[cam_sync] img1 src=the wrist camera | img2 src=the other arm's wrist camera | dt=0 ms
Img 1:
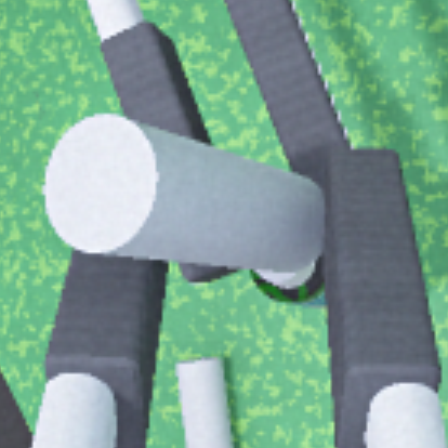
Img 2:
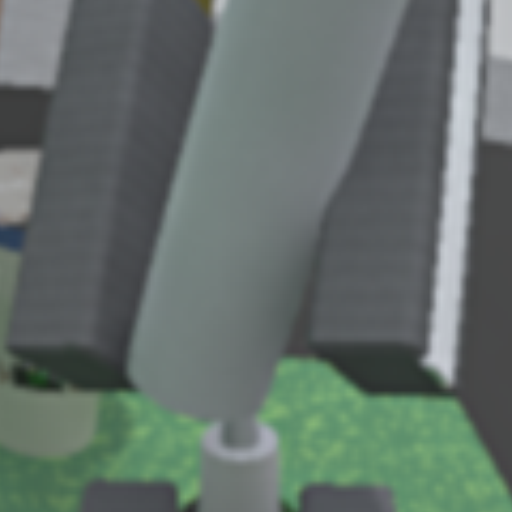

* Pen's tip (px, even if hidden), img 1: [268, 252]
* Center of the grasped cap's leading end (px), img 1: [287, 223]
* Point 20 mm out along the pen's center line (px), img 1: [228, 234]
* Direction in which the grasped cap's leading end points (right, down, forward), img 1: [0.44, 0.06, 0.90]
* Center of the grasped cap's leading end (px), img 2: [197, 380]
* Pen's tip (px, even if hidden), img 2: [241, 384]
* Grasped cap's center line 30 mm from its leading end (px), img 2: [307, 23]
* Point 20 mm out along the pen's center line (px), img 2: [246, 147]
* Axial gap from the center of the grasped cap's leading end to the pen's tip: 1.5 mm
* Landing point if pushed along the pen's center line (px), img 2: [197, 397]
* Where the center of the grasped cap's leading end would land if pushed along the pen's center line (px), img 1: [289, 224]
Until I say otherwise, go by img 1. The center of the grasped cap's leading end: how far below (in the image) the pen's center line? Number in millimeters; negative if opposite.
-3.2
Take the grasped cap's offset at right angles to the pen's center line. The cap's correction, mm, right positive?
-2.5 mm
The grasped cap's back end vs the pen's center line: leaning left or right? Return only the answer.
Left
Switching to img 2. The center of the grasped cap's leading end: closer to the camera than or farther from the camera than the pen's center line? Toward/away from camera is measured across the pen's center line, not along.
Closer
